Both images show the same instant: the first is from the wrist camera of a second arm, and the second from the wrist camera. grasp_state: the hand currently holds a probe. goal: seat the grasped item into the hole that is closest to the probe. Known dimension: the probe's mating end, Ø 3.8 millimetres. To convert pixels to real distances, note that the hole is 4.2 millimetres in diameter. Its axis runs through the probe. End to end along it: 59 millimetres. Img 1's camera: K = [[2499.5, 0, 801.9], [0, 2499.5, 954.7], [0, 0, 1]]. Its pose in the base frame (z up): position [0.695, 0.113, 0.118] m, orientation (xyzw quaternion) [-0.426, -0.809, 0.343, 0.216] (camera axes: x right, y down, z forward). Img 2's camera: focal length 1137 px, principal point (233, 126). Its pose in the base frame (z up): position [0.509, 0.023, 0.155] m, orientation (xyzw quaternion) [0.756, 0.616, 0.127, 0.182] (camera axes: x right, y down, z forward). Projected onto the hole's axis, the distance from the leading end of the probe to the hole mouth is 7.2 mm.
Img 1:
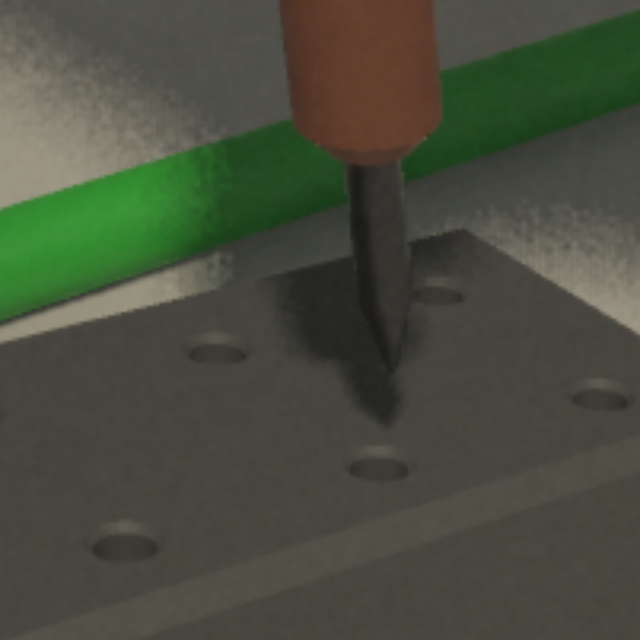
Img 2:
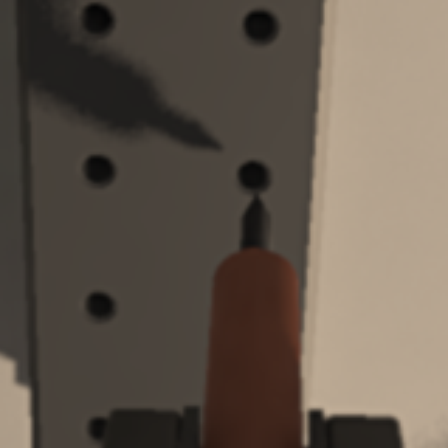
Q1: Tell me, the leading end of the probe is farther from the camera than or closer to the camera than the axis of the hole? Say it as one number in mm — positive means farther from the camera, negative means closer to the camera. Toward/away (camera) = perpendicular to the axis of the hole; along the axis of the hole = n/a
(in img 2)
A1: -0.6
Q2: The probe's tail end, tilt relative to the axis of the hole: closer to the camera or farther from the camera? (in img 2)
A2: Farther
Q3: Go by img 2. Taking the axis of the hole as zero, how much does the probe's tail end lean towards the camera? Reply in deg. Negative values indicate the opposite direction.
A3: -7
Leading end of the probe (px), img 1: (392, 372)
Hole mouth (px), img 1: (379, 463)
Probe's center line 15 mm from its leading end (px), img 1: (373, 171)
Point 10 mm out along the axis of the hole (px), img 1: (380, 333)
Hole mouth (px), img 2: (252, 177)
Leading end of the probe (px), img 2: (256, 195)
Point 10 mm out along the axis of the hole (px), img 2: (251, 209)
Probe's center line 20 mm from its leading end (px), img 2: (255, 290)
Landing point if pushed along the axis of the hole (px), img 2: (257, 173)
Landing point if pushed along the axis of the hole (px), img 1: (390, 464)
